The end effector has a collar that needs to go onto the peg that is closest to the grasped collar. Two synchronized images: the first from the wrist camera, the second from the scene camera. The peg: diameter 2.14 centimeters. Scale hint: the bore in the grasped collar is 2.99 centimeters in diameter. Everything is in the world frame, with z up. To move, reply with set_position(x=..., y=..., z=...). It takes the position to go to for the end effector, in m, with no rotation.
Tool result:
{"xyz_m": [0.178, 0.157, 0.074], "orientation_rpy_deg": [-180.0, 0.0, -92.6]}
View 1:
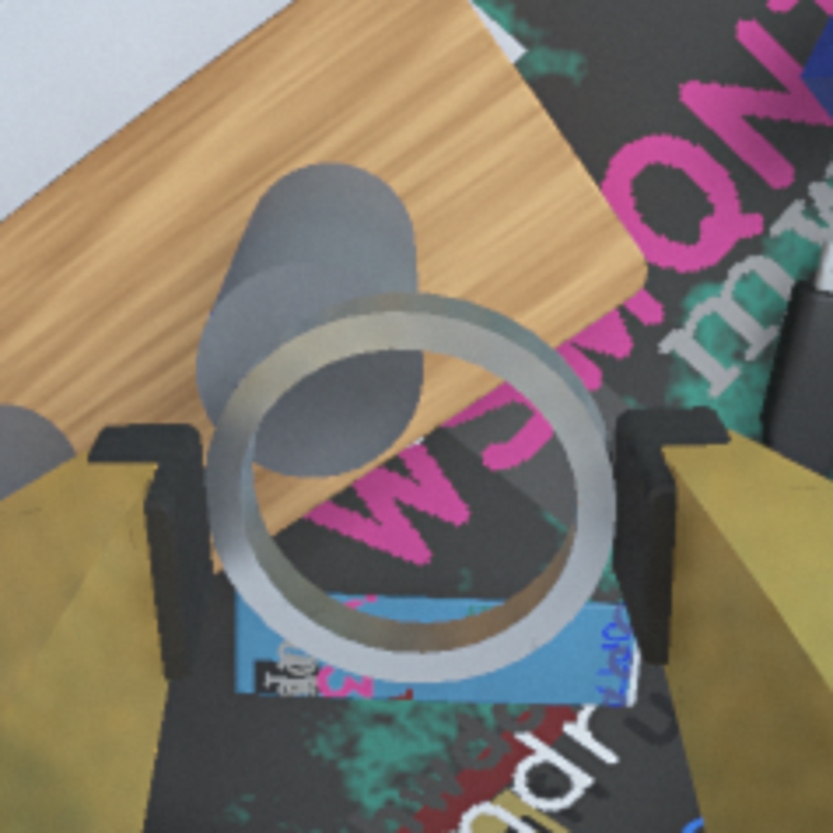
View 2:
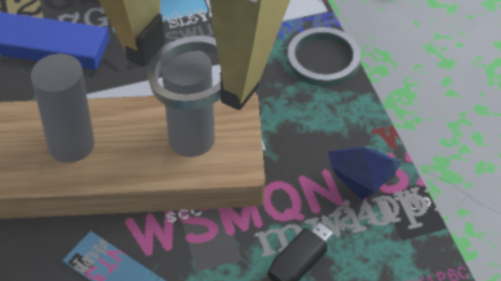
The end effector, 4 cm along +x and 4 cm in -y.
set_position(x=0.218, y=0.117, z=0.074)
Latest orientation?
[-180.0, 0.0, -92.6]
